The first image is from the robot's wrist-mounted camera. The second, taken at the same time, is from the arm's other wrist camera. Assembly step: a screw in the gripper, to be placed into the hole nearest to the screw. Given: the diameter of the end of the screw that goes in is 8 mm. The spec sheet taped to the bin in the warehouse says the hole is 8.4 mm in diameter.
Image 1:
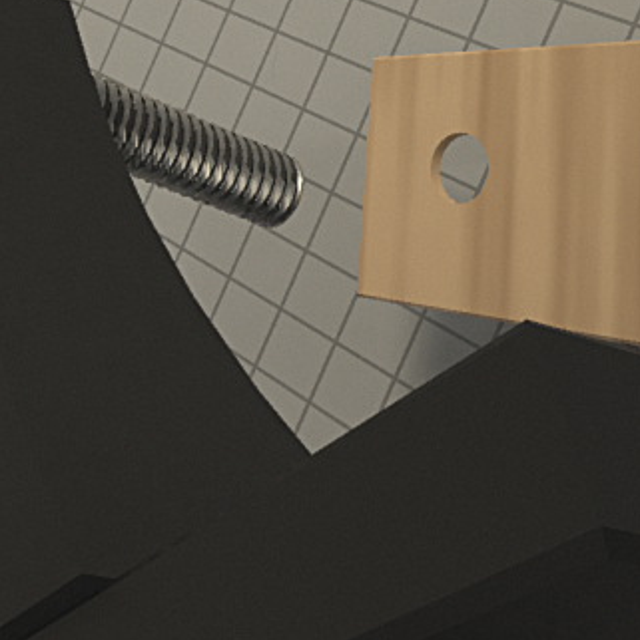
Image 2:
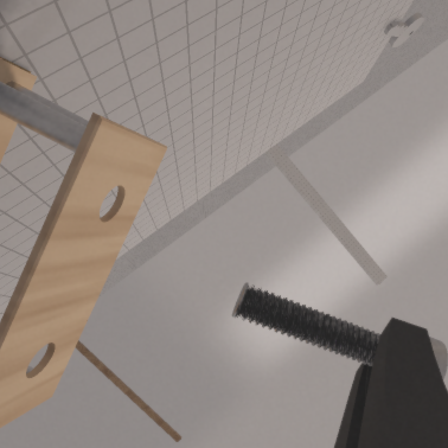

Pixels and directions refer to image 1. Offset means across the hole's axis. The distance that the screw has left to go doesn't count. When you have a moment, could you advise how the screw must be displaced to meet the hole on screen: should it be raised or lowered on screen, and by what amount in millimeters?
Raised, 6 mm
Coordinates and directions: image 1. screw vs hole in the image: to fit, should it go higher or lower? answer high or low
high
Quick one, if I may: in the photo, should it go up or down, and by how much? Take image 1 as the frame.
Up, 6 mm
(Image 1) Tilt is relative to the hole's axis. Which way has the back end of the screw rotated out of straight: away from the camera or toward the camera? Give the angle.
Away from the camera, 4°
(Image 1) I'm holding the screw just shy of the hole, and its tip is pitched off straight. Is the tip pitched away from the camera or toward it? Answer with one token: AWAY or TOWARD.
TOWARD
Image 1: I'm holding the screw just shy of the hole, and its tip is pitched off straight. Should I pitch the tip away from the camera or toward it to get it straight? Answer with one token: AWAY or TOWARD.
AWAY
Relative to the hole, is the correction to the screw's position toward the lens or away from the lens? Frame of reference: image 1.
Away from the lens
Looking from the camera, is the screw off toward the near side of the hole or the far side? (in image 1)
Near side
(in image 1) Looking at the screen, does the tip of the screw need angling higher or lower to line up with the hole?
Higher
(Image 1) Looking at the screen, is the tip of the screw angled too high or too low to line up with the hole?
Too low
